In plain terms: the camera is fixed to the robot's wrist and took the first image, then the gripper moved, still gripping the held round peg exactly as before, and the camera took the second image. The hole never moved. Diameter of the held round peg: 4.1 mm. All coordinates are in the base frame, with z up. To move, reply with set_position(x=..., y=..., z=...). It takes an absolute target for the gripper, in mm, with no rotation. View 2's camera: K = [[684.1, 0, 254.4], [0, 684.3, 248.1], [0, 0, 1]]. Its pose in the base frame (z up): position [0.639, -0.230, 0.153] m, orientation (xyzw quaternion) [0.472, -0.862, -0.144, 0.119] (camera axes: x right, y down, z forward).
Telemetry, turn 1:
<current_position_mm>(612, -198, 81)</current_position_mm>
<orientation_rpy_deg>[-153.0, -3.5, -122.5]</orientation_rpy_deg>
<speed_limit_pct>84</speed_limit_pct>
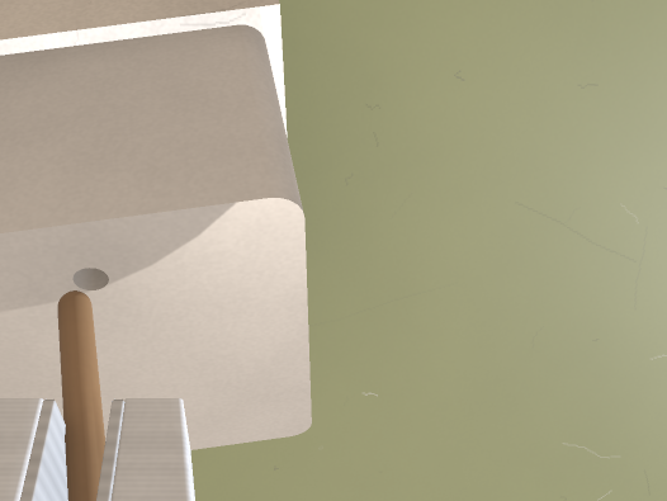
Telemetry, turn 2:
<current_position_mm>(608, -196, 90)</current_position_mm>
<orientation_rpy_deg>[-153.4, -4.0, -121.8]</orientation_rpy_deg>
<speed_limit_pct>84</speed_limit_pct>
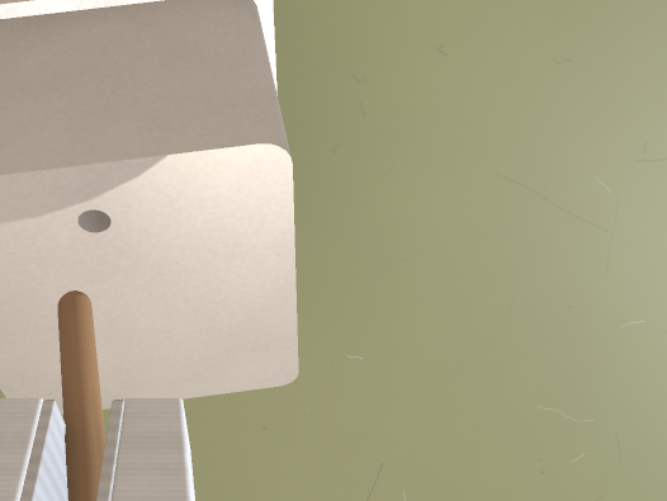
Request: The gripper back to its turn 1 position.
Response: set_position(x=612, y=-198, z=81)
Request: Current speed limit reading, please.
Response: 84%
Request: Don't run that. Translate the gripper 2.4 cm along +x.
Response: set_position(x=632, y=-196, z=90)
